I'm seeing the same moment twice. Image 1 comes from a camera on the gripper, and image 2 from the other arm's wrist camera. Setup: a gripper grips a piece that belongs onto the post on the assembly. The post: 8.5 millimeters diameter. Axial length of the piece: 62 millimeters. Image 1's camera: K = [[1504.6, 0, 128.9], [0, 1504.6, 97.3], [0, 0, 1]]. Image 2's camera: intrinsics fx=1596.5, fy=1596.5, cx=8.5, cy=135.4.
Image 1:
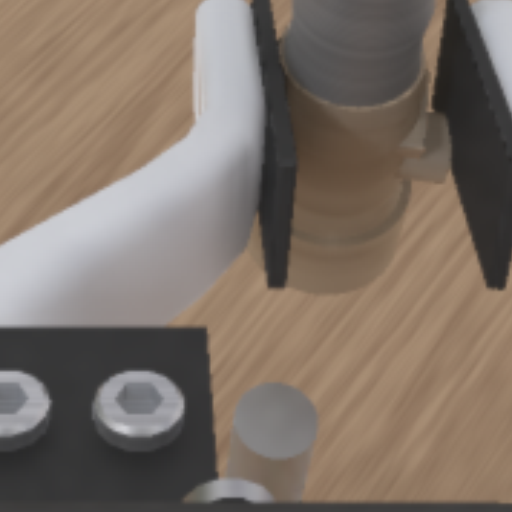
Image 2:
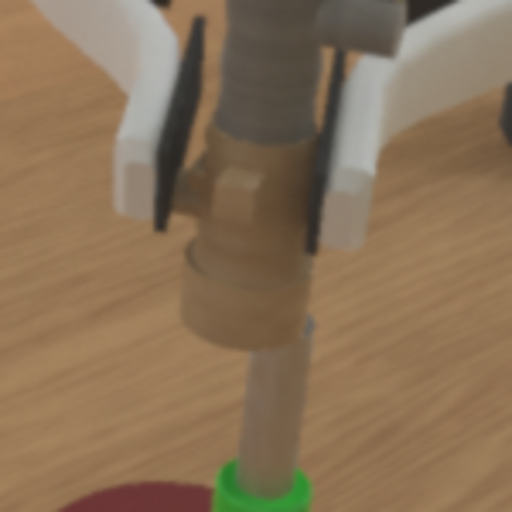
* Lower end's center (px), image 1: (319, 229)
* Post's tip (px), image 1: (276, 419)
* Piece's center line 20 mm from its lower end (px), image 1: (342, 106)
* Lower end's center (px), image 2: (242, 318)
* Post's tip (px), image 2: (284, 320)
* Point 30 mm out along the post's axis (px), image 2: (308, 123)
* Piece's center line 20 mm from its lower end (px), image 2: (258, 177)
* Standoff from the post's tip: 9.4 mm
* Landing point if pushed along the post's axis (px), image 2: (235, 380)
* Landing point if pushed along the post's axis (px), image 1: (309, 279)
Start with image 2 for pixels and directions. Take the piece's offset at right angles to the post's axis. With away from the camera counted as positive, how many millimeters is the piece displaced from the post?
-16.4 mm
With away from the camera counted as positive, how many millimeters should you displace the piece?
16.4 mm
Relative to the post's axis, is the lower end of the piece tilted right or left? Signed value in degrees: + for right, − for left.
0
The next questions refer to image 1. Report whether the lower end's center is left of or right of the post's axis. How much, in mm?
0.7 mm right
